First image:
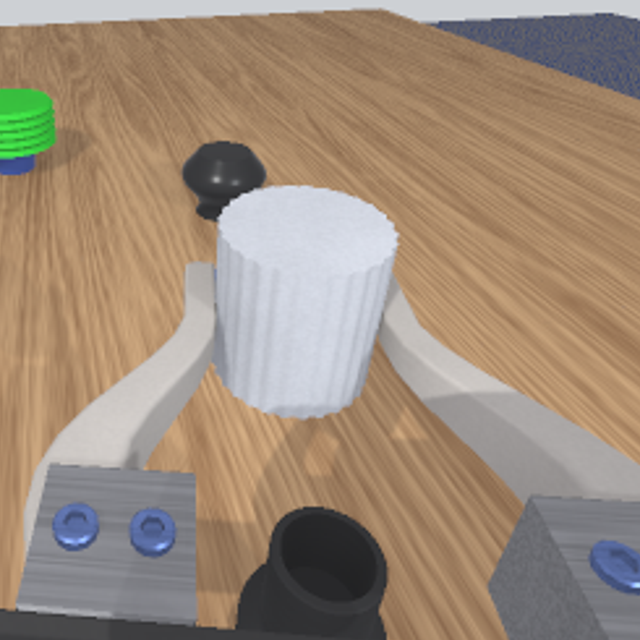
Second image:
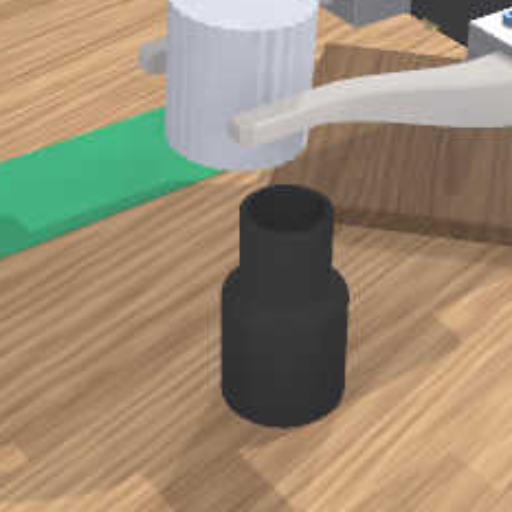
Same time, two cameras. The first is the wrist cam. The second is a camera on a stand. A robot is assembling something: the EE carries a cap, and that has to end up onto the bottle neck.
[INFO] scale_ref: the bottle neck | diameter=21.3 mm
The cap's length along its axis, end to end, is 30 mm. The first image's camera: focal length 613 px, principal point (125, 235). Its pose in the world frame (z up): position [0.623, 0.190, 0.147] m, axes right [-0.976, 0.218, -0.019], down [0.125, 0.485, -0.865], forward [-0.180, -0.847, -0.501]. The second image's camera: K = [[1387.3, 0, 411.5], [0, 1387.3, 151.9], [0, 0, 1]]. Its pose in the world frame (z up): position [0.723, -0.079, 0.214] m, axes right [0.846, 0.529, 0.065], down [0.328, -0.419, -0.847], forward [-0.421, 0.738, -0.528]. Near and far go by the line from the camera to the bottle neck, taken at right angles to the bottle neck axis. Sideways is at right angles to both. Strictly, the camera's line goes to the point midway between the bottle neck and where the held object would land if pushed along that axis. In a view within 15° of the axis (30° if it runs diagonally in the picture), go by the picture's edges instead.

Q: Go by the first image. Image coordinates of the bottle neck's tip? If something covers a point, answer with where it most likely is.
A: (327, 555)
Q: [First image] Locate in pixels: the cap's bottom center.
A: (287, 360)
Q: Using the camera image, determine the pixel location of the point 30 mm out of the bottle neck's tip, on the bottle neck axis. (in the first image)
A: (354, 444)
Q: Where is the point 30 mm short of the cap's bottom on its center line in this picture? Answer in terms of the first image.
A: (305, 226)
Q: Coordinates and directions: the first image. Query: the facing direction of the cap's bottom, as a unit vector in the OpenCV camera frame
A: [0.04, 0.84, 0.54]
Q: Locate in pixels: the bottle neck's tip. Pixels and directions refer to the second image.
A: (286, 209)
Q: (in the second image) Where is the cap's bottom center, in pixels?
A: (236, 133)
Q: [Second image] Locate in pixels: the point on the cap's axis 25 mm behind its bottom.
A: (242, 21)
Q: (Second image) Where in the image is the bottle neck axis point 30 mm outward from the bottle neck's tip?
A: (289, 92)
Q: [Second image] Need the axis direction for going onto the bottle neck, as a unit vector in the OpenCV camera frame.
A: [-0.07, 0.85, 0.53]
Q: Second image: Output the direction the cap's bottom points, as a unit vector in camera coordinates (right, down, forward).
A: [-0.11, 0.85, 0.51]
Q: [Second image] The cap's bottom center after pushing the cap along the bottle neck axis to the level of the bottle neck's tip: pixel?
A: (237, 256)
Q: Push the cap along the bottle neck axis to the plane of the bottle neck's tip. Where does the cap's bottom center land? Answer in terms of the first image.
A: (270, 468)
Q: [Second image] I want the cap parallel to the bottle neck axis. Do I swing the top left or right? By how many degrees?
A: left, 3 degrees
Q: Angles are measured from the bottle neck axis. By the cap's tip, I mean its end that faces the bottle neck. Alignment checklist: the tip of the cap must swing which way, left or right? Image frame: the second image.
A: right
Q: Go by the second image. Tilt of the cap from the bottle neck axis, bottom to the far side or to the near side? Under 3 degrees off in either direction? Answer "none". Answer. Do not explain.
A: none
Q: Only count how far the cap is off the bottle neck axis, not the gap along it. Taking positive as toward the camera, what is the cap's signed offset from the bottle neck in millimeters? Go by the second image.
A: +18 mm
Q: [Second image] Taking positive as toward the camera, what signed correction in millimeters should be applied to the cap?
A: -18 mm
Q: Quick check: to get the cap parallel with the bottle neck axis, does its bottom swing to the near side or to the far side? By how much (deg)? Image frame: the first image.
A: near side, 3 degrees
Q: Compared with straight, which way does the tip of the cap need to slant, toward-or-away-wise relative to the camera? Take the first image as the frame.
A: Toward the camera
